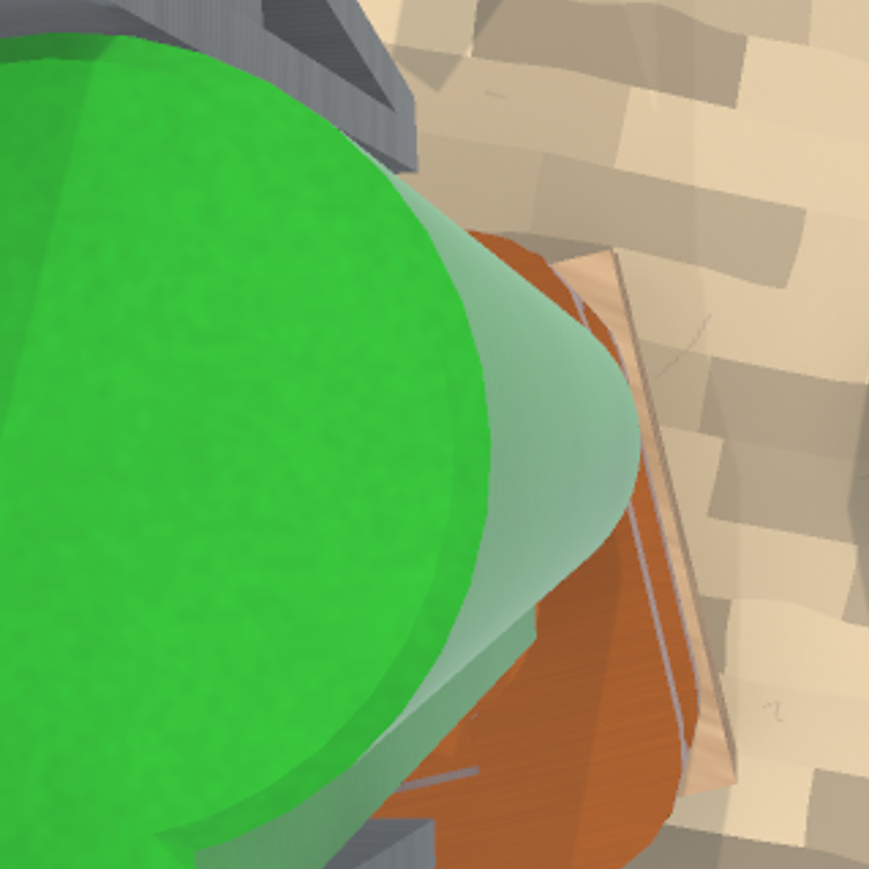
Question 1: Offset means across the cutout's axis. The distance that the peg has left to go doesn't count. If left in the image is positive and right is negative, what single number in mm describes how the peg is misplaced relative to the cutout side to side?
-12.3 mm
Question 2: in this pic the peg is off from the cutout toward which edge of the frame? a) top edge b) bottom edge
a
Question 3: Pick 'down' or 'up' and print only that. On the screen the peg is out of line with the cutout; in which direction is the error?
up
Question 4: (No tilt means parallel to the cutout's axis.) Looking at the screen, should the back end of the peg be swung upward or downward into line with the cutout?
upward
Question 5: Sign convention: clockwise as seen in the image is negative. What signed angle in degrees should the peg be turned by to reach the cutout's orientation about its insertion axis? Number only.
11.8
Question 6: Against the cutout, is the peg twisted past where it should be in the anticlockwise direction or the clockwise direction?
clockwise
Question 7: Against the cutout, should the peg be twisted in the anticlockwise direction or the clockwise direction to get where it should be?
anticlockwise
